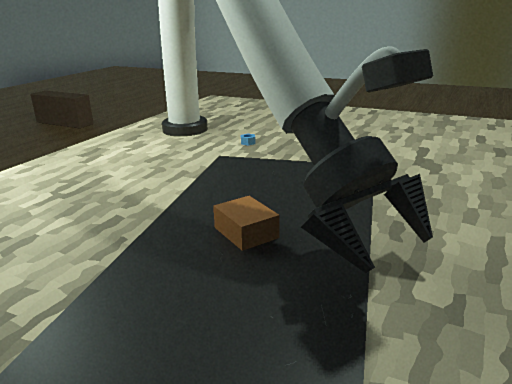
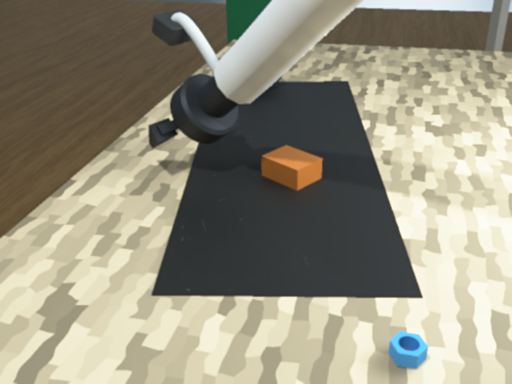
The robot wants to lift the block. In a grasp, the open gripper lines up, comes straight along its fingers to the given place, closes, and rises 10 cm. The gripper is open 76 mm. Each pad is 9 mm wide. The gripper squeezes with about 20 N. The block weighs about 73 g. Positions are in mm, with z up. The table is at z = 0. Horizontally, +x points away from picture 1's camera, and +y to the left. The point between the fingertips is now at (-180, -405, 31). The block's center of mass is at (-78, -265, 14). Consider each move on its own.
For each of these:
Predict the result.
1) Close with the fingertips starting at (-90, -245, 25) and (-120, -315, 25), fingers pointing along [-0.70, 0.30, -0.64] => A finger hits the block on the way in.
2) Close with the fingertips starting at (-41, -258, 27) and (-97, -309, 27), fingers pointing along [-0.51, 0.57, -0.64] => It slips out as the fingers close.
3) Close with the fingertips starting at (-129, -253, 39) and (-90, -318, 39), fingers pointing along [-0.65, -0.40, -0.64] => The fingers miss it, and close on air.
